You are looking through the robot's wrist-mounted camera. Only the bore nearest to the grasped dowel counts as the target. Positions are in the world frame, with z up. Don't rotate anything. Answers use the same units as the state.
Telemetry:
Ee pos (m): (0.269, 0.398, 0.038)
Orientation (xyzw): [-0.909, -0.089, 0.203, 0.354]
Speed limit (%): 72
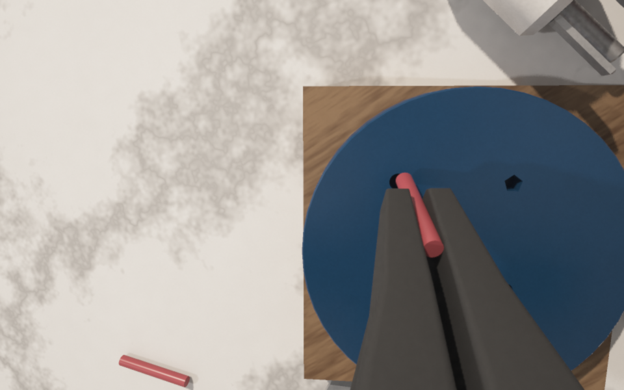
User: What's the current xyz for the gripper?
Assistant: (0.269, 0.398, 0.038)
